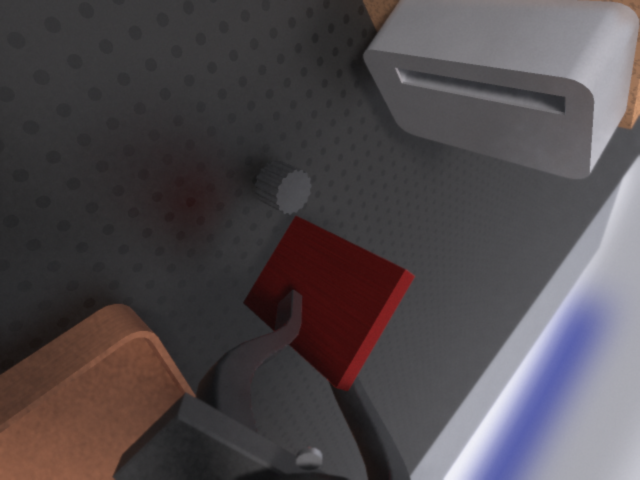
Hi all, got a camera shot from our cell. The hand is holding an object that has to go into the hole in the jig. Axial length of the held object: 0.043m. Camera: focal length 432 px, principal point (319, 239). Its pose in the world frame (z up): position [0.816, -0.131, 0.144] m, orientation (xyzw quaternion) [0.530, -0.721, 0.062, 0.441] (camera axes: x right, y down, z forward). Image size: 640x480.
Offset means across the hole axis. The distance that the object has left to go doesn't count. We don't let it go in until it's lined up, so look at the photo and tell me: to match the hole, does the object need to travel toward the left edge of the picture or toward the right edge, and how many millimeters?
Toward the right edge, 8.1 mm
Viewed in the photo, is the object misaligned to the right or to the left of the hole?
Left
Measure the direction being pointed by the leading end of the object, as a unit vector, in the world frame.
[0.65, -0.76, 0.01]
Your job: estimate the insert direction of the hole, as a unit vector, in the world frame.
[0.59, -0.81, 0.00]
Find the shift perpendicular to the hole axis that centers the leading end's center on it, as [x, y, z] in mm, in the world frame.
[4.5, 3.3, 13.3]
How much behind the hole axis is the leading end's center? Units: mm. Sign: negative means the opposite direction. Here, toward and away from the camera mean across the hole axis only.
11.9
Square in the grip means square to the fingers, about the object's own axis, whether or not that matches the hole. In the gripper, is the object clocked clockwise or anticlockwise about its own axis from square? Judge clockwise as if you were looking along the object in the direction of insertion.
clockwise
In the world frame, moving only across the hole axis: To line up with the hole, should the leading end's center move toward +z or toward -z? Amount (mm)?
13.3 mm +z
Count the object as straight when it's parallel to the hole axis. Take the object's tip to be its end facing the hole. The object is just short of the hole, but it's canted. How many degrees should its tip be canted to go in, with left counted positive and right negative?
-2°
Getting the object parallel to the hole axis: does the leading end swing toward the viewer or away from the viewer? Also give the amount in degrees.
4° away
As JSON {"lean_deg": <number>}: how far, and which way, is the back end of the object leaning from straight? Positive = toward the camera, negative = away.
{"lean_deg": -4}
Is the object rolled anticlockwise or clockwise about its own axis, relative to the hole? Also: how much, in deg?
11° anticlockwise
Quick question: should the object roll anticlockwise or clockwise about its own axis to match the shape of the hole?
clockwise
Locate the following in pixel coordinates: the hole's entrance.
(471, 89)
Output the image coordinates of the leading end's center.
(347, 241)
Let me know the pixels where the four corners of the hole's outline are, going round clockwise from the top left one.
(396, 68), (563, 97), (564, 113), (402, 82)
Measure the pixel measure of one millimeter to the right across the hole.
2.8
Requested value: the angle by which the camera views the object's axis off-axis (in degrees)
85
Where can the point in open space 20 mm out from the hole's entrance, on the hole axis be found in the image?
(443, 133)
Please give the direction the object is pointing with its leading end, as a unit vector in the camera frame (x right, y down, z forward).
[0.51, -0.86, 0.05]
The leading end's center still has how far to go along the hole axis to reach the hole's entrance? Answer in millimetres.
69.5 mm
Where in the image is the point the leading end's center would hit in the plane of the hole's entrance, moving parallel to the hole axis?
(443, 93)
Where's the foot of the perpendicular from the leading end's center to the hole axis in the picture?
(369, 249)
